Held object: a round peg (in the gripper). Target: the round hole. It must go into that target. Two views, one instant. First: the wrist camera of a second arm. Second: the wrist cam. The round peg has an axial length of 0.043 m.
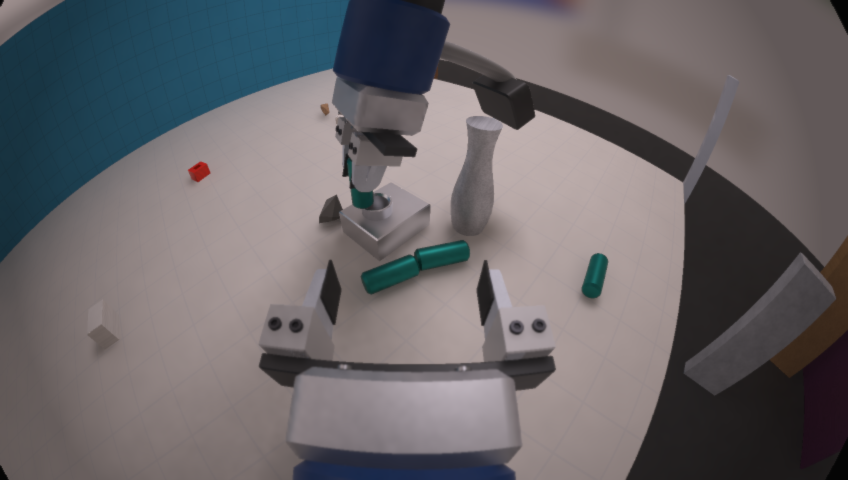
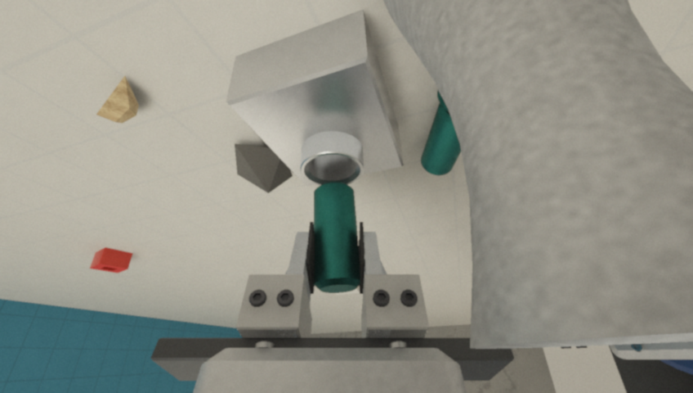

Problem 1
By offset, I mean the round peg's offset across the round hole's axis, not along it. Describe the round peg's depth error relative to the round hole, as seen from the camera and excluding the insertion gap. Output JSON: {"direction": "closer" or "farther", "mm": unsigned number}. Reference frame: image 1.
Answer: {"direction": "closer", "mm": 3.4}
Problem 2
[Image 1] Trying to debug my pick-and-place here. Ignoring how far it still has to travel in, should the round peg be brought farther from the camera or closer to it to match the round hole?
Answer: Farther
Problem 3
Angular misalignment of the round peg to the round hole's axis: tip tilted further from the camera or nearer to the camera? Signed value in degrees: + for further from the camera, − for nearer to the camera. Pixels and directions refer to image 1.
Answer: 1
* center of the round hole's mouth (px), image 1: (376, 201)
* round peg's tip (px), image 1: (363, 203)
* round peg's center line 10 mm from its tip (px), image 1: (362, 193)
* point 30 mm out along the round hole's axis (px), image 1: (373, 170)
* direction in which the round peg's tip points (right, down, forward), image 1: [-0.04, 0.70, 0.72]
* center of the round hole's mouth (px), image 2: (332, 171)
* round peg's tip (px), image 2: (333, 189)
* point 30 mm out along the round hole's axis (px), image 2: (333, 241)
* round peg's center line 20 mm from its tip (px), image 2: (335, 232)
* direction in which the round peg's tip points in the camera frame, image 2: [-0.06, -0.88, 0.48]
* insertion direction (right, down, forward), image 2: [-0.03, -0.88, 0.47]
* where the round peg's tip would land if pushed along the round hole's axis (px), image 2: (333, 185)
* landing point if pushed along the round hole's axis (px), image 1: (363, 205)
